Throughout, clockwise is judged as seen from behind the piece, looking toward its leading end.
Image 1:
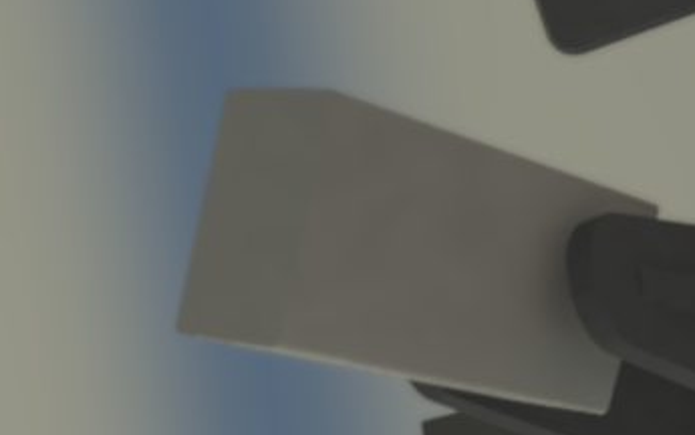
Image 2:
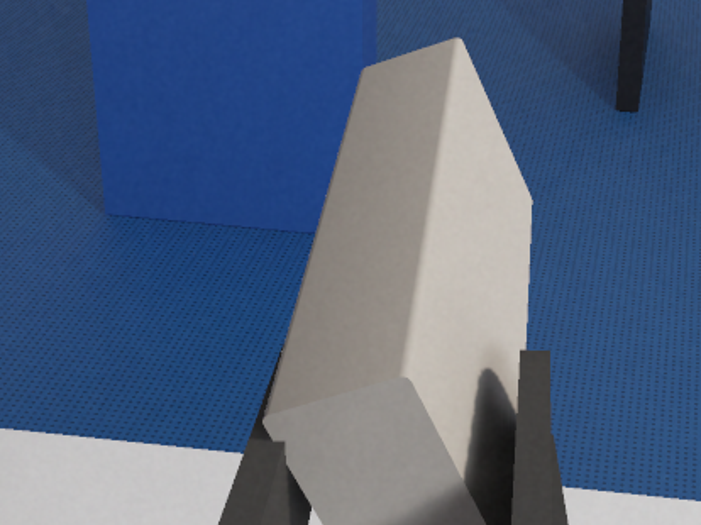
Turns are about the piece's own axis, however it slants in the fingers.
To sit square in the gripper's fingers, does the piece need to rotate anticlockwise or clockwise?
clockwise

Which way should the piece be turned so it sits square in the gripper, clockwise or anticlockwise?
clockwise
